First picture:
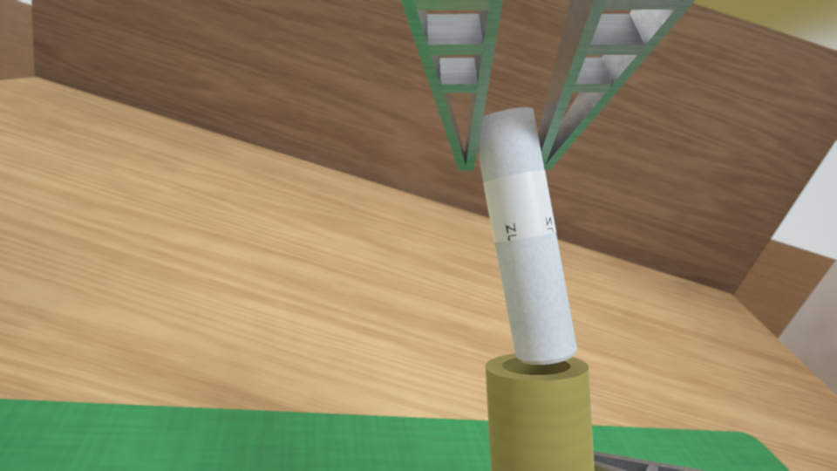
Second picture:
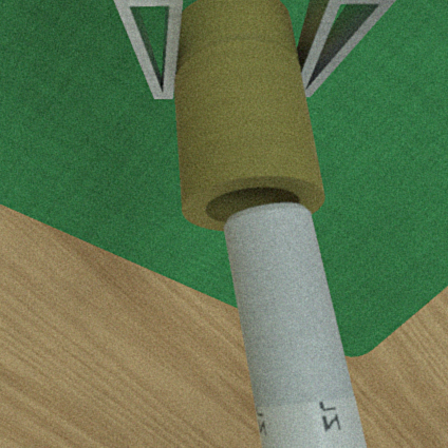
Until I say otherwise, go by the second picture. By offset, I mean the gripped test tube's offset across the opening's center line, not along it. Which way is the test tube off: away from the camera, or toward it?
toward

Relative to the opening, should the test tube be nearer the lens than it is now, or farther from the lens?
Farther

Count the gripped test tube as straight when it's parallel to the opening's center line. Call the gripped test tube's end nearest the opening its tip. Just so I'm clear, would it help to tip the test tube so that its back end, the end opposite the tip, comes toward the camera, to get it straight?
Yes

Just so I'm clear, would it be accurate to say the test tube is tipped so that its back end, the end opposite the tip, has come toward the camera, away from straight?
No

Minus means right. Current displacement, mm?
-1.9 mm

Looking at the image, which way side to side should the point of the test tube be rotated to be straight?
Right

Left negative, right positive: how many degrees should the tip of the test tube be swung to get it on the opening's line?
4°
